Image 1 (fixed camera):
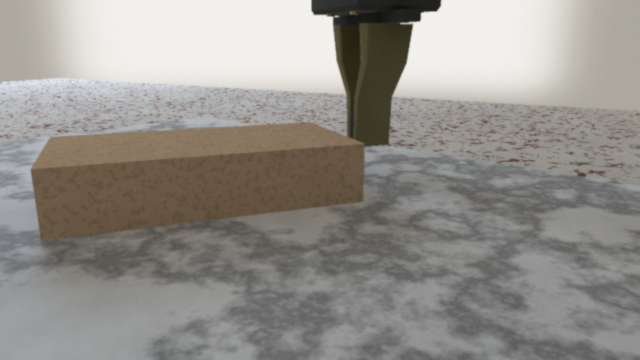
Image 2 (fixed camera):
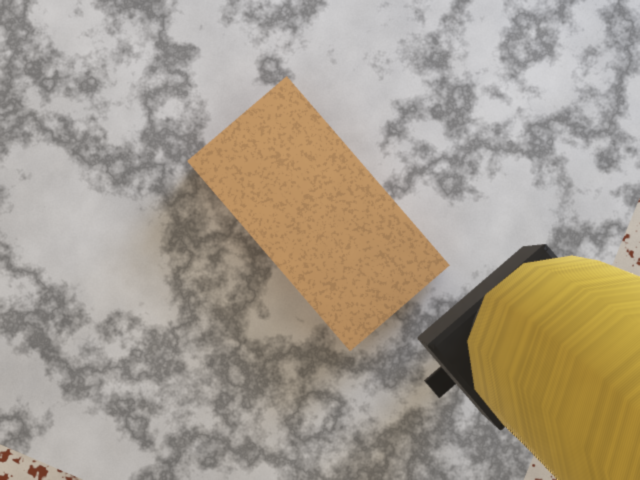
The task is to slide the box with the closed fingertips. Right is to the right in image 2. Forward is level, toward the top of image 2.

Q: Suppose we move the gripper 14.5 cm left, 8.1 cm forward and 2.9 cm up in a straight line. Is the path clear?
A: No.
